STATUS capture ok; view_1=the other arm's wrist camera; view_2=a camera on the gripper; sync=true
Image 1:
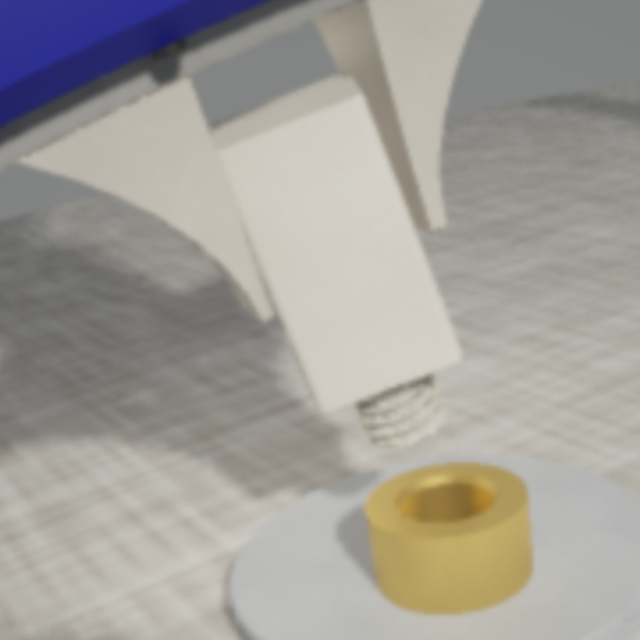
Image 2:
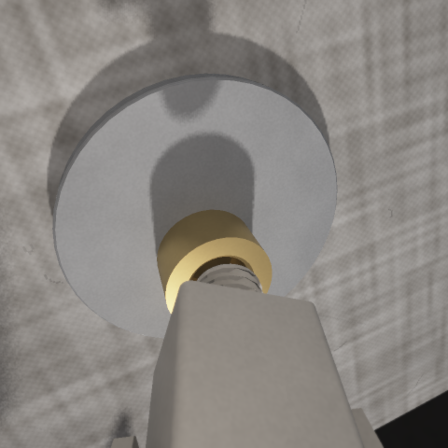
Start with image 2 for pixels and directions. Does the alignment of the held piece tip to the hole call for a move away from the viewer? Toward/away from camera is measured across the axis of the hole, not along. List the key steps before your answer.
Image 2: tip at [227, 289], hole at [221, 286]
Image 1: tip at [408, 424], hole at [446, 497]
Let g be the gap along the axis, d the offset away from image 2's camera, and s the offset to the right in image 2
s ≈ 0.9 mm
In image 2 it looks 1.4 mm out along the axis: 0.67 g + 0.74 d = 1.4
In image 1 it looks 14.1 mm out along the axis: 0.89 g - 0.34 d + 0.3 s = 14.1
Solving: g = 12.1 mm, d = -9.0 mm
Answer: Yes
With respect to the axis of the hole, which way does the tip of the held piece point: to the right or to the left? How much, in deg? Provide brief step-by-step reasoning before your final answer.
Tip at [227, 289]
30 mm back along its center line: [239, 423]
If it were straight, that would be at [284, 410]
The difference has a component of 46.6 px to the left
At about 6.48 px/mm, that's 46.6 / 6.48 = 7.2 mm
Its tail end leans asin(7.2 / 30) = 14° that way, so its tip points to the right
Answer: Right, 14°
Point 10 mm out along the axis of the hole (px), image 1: [440, 447]
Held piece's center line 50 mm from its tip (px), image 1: [309, 175]
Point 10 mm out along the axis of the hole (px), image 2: [233, 311]
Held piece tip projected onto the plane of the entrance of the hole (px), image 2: [212, 259]
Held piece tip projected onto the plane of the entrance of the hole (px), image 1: [416, 483]
